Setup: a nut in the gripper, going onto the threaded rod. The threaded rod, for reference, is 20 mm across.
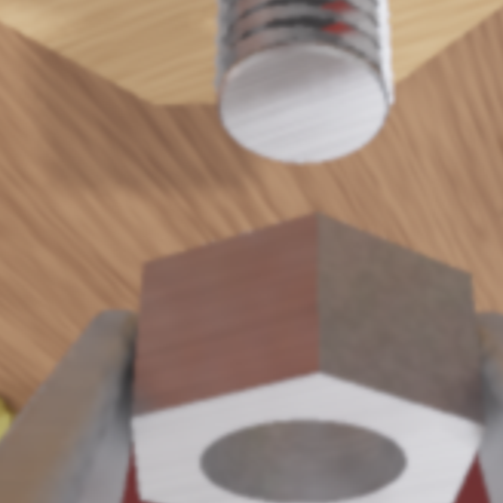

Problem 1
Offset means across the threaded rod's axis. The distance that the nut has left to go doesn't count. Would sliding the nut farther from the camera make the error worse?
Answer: Yes
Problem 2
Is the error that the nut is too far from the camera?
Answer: Yes
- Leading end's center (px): (302, 315)
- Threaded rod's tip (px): (303, 110)
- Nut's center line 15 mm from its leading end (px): (303, 446)
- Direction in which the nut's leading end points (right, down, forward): [-0.01, -0.87, 0.50]
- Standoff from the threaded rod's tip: 23.8 mm
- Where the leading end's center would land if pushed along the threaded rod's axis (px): (300, 136)
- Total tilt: 0°
